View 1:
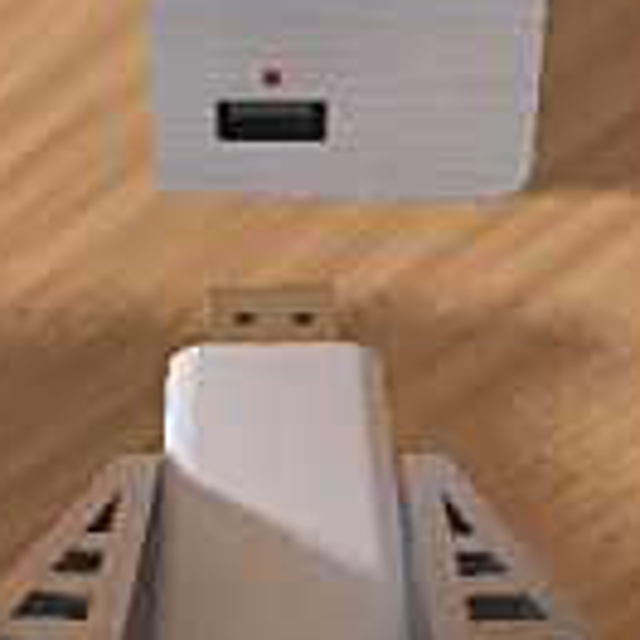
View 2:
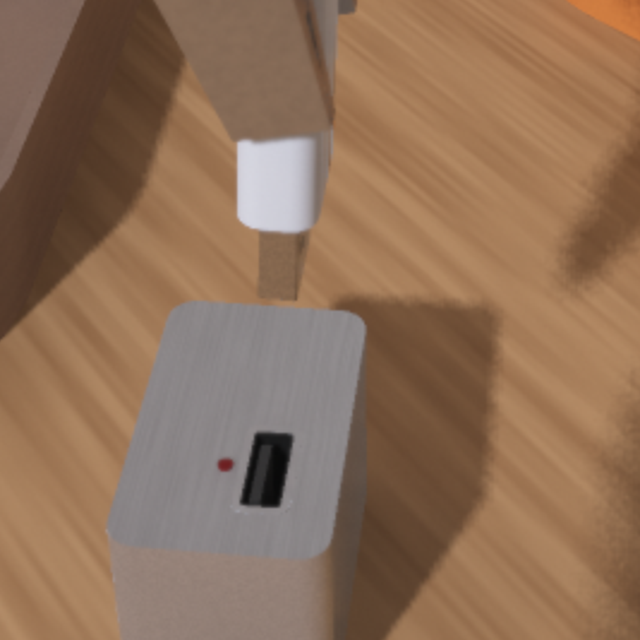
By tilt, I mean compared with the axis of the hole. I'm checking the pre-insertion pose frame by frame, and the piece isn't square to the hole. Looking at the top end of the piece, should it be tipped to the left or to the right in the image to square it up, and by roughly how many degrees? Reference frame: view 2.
To the left, about 2°

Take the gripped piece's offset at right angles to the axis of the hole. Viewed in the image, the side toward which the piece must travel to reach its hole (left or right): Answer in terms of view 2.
Left

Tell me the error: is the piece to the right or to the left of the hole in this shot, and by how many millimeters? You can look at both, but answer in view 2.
To the right, 3 millimeters

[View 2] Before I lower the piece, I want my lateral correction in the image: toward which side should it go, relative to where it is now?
The left.
